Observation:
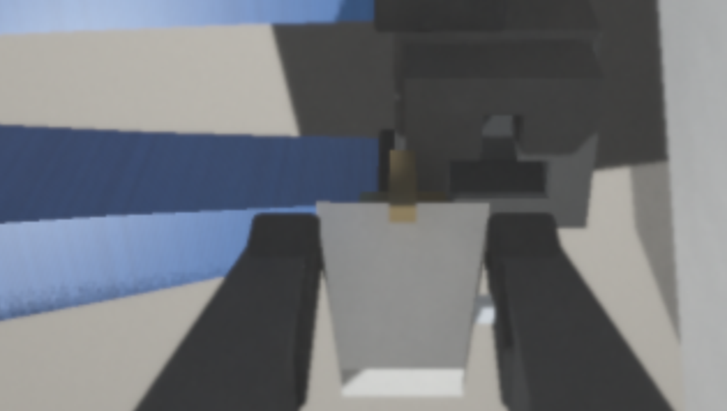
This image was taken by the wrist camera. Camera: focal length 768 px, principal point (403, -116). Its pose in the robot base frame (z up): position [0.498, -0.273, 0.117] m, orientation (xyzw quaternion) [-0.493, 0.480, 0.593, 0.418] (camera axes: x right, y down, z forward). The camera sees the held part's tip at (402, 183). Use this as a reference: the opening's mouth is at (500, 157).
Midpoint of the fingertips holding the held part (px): (403, 239)
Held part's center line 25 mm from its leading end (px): (402, 364)
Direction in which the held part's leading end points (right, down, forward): [0.00, -0.38, 0.92]
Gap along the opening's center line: 0.8 mm
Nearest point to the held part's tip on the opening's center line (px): (500, 161)
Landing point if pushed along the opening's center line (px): (402, 178)
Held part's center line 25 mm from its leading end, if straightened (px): (402, 364)
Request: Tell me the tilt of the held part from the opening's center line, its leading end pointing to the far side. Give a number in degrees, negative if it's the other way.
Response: 0
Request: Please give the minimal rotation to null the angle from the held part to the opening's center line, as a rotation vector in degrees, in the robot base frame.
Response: [0, 0, 0]
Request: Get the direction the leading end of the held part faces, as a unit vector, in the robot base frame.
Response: [0.20, 0.98, -0.01]
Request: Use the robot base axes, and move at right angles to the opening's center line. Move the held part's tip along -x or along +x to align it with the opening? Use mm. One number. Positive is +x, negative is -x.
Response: 1.3
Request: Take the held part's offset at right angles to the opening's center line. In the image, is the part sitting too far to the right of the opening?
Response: No
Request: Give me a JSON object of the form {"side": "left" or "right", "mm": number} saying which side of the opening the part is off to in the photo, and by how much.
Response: {"side": "left", "mm": 13.0}
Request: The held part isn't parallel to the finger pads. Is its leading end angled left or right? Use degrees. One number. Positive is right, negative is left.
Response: 0
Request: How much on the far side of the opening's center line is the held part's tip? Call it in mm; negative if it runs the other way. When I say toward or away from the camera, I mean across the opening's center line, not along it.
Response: 2.5
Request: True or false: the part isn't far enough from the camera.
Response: False
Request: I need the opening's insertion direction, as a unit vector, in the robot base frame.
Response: [0.20, 0.98, -0.01]
